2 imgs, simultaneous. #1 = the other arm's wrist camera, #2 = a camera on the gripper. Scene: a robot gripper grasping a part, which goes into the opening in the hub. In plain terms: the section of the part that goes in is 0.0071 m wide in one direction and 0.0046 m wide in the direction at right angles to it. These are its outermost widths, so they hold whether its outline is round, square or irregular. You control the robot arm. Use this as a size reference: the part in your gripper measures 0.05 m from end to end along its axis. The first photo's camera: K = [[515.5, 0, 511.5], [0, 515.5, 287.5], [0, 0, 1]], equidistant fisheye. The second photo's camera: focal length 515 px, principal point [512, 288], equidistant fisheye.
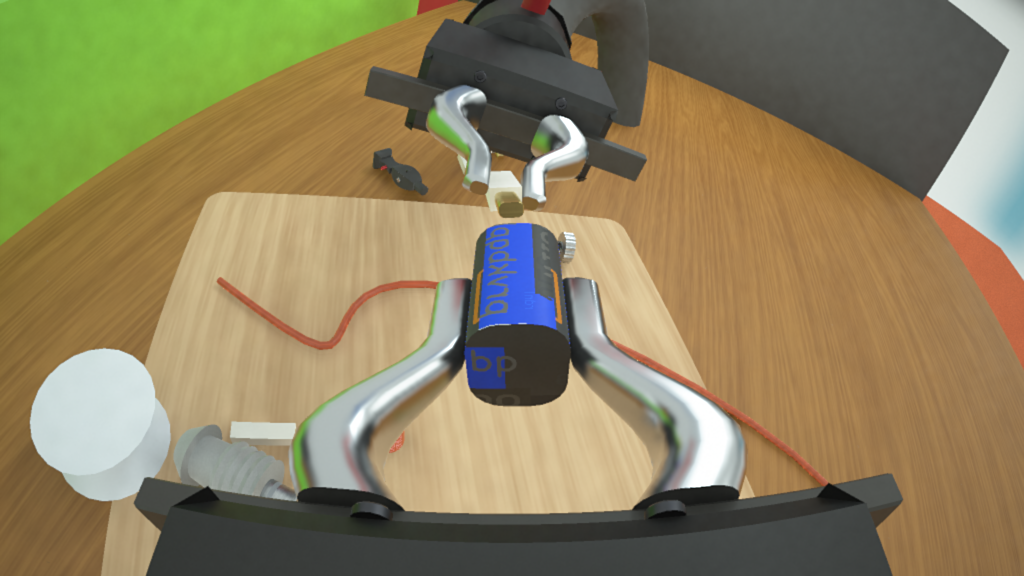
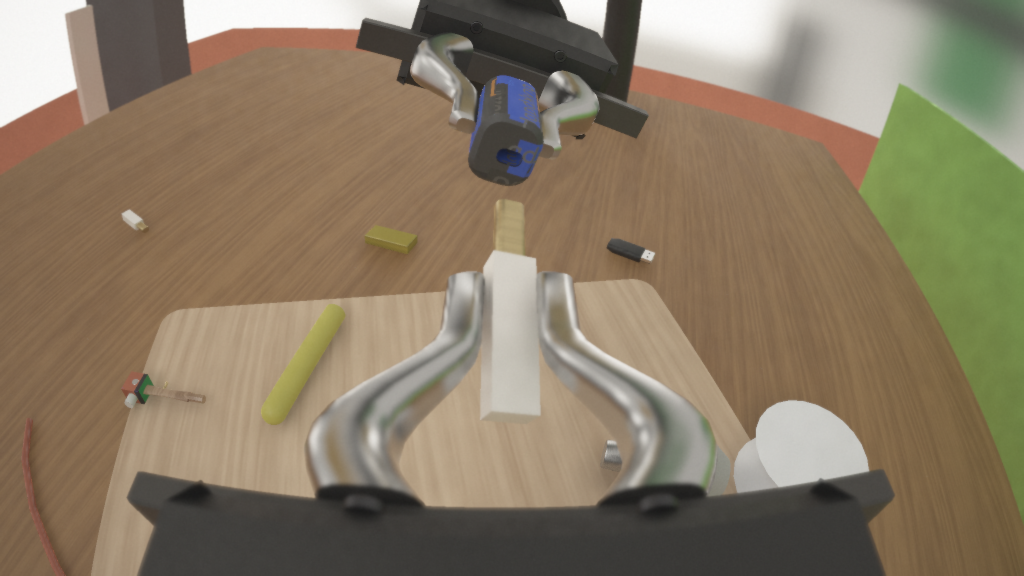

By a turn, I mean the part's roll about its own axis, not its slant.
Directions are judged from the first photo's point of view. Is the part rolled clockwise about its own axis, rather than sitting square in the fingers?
no

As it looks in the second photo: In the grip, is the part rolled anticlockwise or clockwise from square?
clockwise

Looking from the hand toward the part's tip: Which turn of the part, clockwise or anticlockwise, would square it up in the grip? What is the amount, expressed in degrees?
anticlockwise, 20°

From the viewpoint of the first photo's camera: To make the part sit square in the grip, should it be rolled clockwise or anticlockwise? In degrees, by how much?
clockwise, 20°
